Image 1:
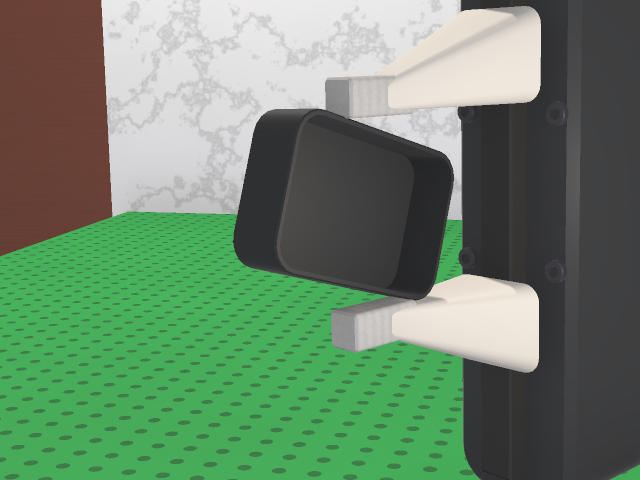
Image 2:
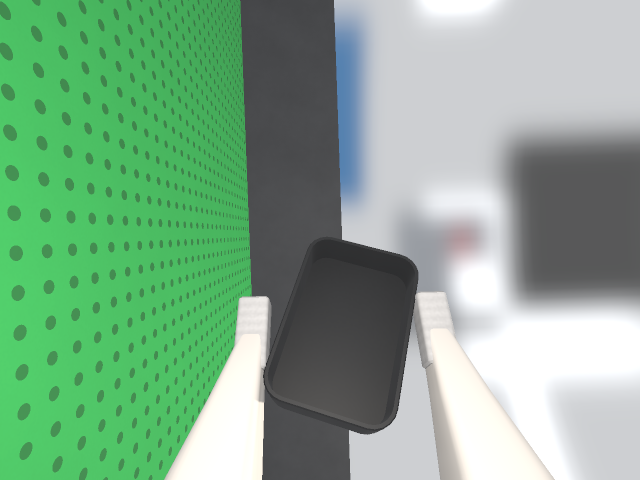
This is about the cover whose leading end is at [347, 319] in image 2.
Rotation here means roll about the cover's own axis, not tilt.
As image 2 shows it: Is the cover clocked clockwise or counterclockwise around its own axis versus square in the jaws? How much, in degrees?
Clockwise, 17.8 degrees
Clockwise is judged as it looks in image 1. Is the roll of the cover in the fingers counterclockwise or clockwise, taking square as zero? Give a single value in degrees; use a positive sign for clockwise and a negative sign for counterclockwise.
+17.8
